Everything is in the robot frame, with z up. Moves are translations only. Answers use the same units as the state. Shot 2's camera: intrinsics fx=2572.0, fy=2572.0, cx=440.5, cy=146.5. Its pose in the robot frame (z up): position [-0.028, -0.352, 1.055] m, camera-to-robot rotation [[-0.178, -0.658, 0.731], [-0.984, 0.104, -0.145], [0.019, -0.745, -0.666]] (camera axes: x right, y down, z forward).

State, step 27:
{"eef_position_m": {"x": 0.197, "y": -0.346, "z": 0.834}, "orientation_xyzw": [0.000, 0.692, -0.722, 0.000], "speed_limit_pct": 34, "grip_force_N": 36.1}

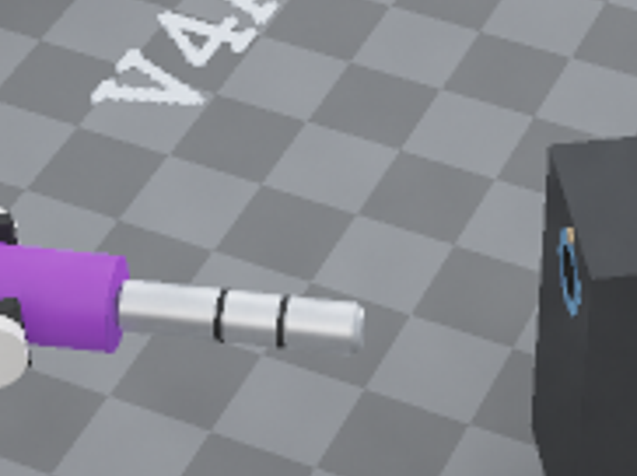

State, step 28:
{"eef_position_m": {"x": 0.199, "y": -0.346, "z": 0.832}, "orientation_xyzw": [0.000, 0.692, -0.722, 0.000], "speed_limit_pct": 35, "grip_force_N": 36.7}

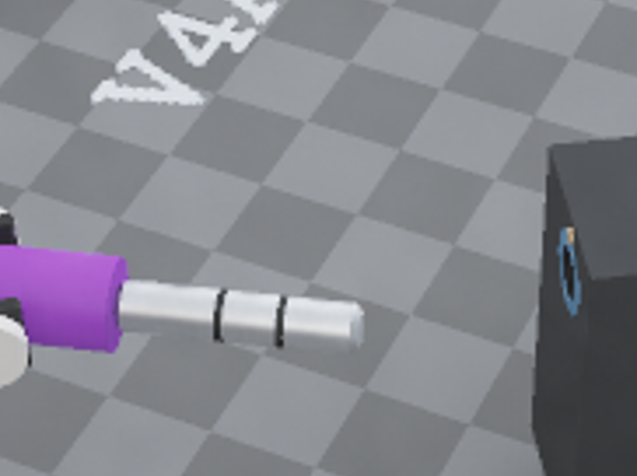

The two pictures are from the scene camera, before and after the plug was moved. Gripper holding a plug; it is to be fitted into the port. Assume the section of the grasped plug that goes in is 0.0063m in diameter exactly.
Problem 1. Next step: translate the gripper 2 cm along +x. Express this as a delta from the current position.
{"x": 0.020, "y": 0.000, "z": 0.000}
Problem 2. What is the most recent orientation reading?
[0.000, 0.692, -0.722, 0.000]
